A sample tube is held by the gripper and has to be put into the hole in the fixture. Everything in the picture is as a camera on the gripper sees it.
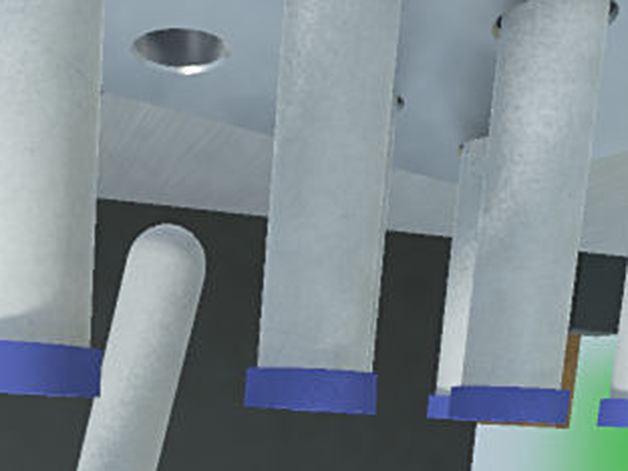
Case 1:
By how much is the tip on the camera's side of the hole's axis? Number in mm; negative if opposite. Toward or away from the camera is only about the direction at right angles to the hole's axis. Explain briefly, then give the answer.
Tip at (175, 227), hole at (180, 52)
Gap along the axis ≈ 27.7 mm
Pushed straight in, it lands at (185, 62)
Its miss has a component of 10.3 px farther from the camera
Scale that way ≈ 2.59 px/mm
Offset = 10.3 / 2.59 = 4.0 mm
=> -4.0
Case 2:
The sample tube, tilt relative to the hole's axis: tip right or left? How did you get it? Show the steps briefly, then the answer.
Tip at (175, 227)
30 mm back along its center line: (135, 391)
If it were straight, that would be at (166, 396)
The difference has a component of 30.4 px left
At about 5.4 px/mm, that's 30.4 / 5.4 = 5.6 mm
Its rear end leans asin(5.6 / 30) = 11° that way, so its tip points right
=> right
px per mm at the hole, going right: 5.9
